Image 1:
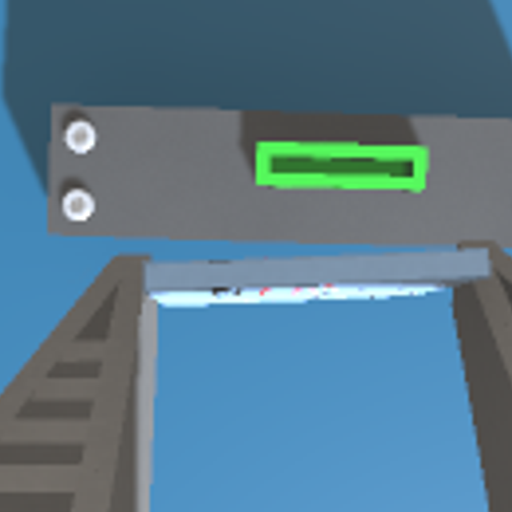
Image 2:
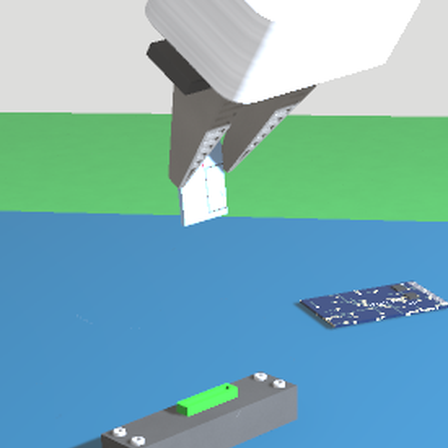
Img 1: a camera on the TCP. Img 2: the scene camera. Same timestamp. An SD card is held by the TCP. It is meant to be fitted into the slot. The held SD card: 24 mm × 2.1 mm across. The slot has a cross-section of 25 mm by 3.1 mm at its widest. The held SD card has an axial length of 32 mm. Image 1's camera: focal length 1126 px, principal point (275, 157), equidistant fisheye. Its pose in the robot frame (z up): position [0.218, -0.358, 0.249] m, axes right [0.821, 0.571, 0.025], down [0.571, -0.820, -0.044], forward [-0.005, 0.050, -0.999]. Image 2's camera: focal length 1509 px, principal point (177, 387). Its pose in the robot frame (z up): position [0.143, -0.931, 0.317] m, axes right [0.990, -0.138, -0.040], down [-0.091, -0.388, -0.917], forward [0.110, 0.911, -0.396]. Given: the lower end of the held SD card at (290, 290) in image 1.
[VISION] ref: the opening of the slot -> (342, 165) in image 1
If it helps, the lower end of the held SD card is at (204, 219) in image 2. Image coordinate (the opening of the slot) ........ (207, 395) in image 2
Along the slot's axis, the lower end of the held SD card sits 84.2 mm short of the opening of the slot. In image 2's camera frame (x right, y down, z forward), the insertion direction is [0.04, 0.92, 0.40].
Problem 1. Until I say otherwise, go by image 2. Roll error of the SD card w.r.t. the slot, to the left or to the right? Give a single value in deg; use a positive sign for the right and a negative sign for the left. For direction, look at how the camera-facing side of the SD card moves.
+4
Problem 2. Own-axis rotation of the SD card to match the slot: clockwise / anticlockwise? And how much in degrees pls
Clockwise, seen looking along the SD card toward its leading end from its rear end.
clockwise, 4 degrees
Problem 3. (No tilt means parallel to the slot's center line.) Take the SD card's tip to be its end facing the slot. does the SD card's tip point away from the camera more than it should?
no
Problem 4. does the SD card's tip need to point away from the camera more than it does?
yes
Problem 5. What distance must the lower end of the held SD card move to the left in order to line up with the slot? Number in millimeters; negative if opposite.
+1.5
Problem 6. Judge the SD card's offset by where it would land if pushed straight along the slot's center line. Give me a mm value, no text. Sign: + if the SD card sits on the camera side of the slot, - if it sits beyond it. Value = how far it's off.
19.3
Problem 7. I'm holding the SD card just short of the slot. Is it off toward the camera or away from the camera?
It's off toward the camera.
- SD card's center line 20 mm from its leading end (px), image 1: (305, 279)
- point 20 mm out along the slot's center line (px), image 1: (352, 161)
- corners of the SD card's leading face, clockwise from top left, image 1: (165, 284), (412, 273), (413, 295), (166, 305)
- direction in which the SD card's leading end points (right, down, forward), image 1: [-0.05, 0.16, 0.99]
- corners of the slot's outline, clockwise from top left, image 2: (183, 402), (226, 385), (231, 387), (187, 404)
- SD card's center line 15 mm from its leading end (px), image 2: (201, 182)
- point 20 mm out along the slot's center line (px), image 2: (205, 351)
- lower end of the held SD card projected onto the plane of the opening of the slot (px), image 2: (211, 413)
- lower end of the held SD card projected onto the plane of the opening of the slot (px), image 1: (271, 253)
